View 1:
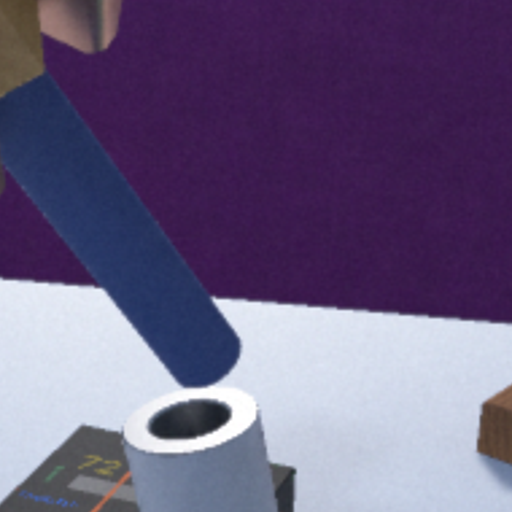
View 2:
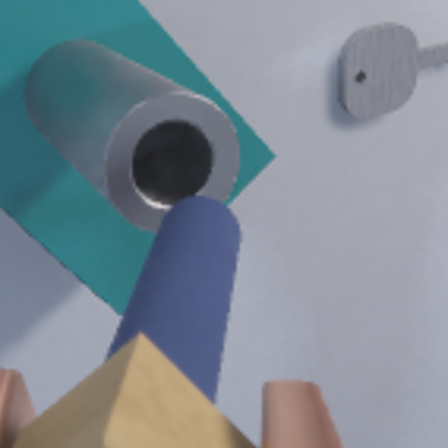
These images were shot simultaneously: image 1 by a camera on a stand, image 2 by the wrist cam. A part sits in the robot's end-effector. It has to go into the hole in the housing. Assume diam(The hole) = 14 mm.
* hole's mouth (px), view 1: x=189, y=419
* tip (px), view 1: x=207, y=358
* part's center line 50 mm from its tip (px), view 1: x=38, y=136
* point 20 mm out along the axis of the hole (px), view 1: x=167, y=310
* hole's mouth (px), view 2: x=174, y=164
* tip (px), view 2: x=200, y=235
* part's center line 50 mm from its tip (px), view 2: x=157, y=387
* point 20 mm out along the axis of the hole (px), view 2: x=221, y=199
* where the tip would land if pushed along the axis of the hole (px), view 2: x=170, y=210
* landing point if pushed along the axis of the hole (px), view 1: x=221, y=429
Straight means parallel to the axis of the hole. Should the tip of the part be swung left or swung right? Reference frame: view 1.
It should be swung left.
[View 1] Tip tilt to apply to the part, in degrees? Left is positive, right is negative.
+20°
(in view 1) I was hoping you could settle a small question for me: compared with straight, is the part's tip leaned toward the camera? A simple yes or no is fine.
No
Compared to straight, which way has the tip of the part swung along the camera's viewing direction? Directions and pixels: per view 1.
Away from the camera
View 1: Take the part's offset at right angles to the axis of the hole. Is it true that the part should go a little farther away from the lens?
Yes
